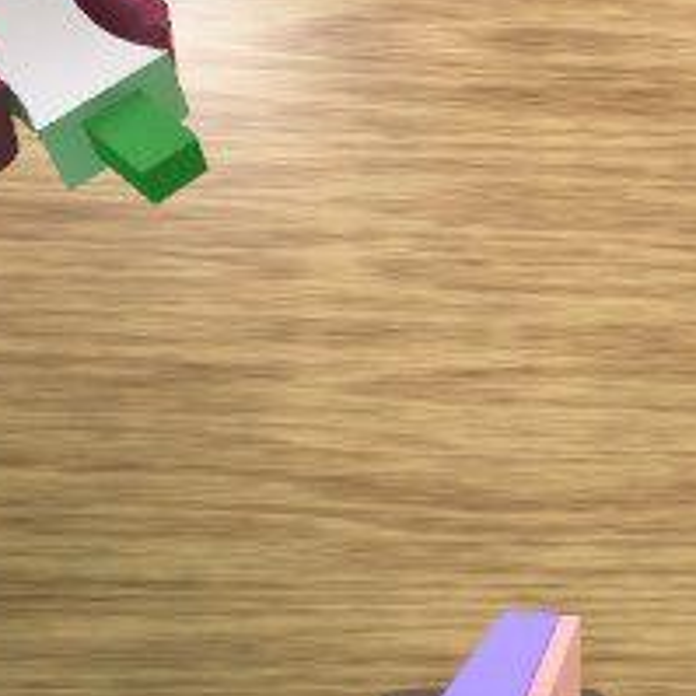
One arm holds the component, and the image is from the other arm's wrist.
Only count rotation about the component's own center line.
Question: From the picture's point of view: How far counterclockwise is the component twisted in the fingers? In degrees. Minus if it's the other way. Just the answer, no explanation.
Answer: 12

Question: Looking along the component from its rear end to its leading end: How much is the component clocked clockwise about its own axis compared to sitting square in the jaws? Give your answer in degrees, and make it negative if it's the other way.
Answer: 12

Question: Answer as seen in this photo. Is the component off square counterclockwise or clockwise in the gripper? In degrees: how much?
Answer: Counterclockwise, 12°

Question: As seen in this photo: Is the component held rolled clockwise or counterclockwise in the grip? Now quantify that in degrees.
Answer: Counterclockwise, 12°

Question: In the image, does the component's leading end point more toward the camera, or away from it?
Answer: Toward
